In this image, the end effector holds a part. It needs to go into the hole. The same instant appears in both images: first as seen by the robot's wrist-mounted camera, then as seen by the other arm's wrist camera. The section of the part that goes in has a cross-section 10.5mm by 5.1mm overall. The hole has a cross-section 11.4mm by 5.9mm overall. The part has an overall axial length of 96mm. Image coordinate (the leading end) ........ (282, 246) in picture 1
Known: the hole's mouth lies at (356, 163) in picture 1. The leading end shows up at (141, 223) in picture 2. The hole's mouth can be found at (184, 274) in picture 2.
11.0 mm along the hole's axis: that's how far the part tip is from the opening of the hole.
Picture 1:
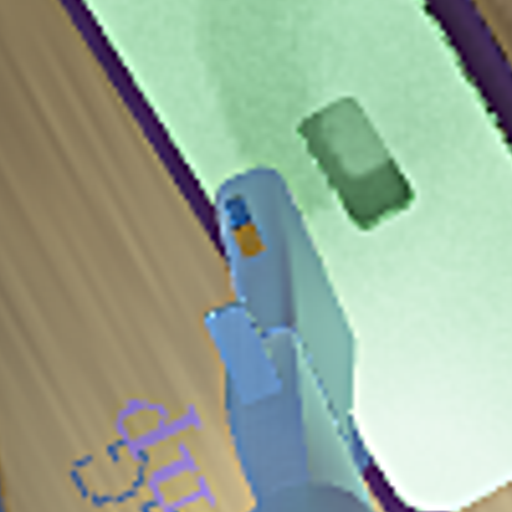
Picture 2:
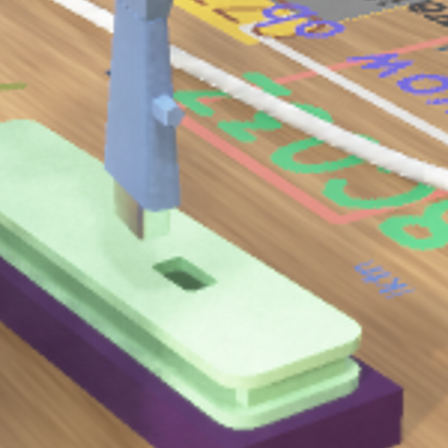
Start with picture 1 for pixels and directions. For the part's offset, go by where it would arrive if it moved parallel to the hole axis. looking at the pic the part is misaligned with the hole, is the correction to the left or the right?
to the right
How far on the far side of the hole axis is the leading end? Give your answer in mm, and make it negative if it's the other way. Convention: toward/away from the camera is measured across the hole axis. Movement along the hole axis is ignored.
3.6
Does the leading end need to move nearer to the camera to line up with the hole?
Yes
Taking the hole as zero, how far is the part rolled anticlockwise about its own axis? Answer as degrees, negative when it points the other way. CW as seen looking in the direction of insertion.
-8.2
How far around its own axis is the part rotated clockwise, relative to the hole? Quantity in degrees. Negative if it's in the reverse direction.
8.2
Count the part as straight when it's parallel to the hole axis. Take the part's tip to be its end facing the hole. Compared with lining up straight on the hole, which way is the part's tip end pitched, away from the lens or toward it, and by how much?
Toward the lens, 2.1°
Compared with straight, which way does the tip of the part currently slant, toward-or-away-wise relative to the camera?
Toward the camera
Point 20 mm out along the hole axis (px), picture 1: (365, 228)
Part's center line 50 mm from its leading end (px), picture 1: (309, 491)
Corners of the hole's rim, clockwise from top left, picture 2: (148, 265), (180, 255), (221, 282), (188, 293)
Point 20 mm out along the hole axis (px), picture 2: (182, 155)
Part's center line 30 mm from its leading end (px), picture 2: (141, 35)
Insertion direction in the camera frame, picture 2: [0.08, 0.84, 0.53]
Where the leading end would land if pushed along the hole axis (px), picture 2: (143, 288)
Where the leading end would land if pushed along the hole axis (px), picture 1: (281, 210)
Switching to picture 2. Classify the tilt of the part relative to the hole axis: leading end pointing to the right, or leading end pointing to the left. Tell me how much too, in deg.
Left, 1.4 deg
